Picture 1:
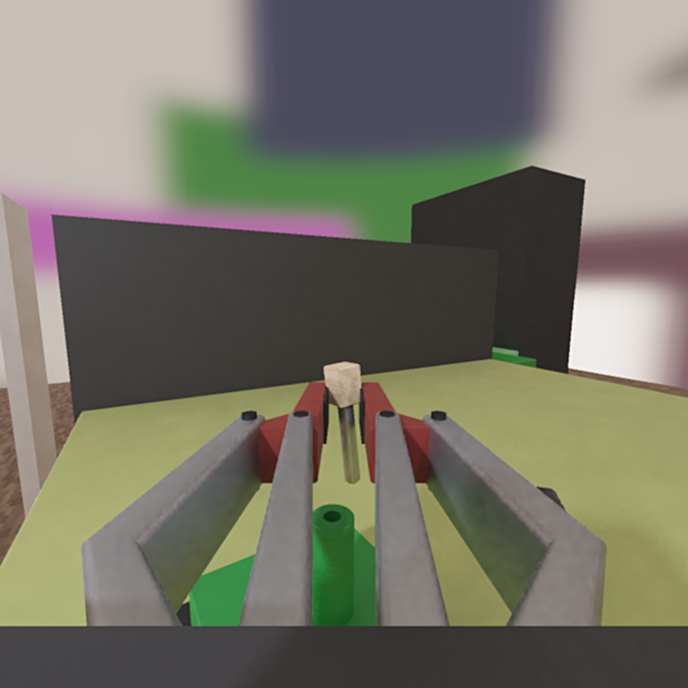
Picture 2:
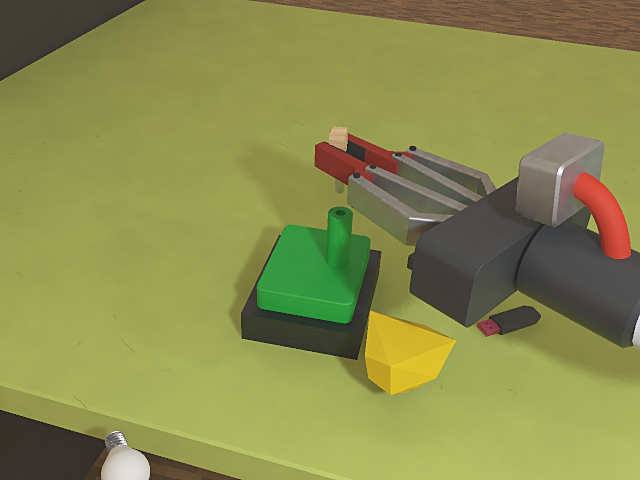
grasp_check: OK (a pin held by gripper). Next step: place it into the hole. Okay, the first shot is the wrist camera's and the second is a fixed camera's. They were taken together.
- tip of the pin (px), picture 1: (352, 481)
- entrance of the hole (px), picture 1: (332, 516)
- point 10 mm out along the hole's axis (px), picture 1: (332, 492)
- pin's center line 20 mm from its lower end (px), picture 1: (348, 435)
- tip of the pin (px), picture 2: (339, 191)
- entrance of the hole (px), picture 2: (340, 212)
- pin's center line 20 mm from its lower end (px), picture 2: (339, 168)
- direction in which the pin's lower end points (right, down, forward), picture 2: [0.04, 0.79, 0.62]
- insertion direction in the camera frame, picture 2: [-0.04, 0.82, 0.57]
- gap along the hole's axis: 0.97 cm
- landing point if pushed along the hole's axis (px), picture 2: (339, 203)
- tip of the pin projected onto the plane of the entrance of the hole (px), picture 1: (352, 502)
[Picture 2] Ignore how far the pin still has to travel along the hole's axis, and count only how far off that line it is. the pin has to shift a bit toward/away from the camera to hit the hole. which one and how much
toward, 12.6 mm
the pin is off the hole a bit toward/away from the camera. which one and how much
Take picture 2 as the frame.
away, 12.6 mm
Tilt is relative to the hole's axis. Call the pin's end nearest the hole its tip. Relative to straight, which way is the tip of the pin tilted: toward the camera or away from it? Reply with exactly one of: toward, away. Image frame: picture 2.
away
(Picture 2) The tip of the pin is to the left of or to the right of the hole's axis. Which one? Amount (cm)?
0.15 cm left
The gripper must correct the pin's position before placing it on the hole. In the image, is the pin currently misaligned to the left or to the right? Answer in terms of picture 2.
To the left
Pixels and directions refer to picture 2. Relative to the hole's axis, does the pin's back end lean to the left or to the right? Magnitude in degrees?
4.4° left
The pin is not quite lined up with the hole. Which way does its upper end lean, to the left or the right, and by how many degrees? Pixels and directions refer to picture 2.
To the left, 4.4°
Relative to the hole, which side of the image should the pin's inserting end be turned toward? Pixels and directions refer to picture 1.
Left
